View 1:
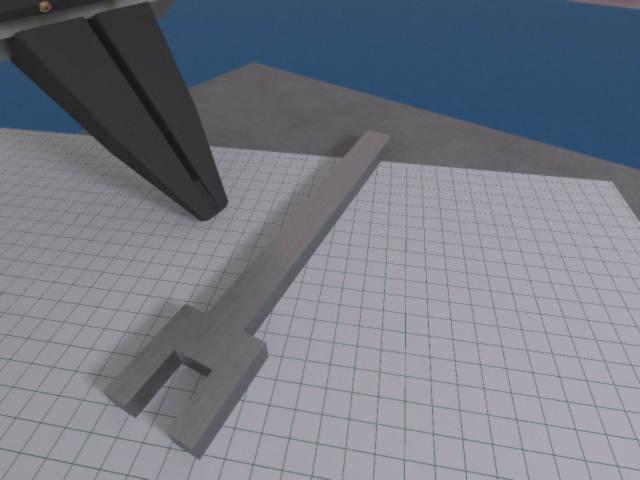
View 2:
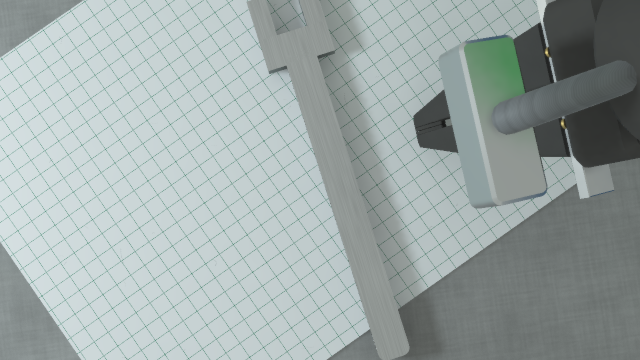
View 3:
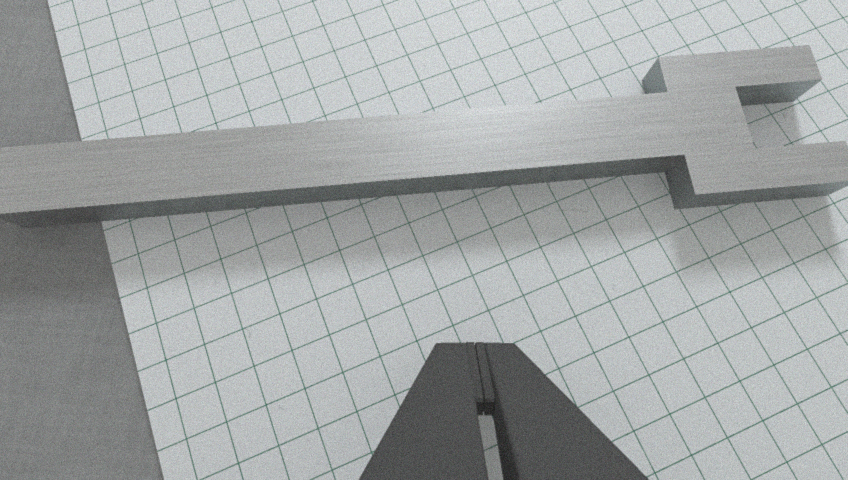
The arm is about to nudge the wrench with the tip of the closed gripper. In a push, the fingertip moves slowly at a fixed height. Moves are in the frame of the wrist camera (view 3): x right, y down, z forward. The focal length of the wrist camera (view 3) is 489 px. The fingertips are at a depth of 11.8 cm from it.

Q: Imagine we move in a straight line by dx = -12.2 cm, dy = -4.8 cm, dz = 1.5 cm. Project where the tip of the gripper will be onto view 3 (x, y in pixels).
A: [16, 159]

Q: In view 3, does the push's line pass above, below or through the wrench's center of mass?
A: Below it

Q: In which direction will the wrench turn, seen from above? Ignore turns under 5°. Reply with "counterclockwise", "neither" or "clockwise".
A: clockwise
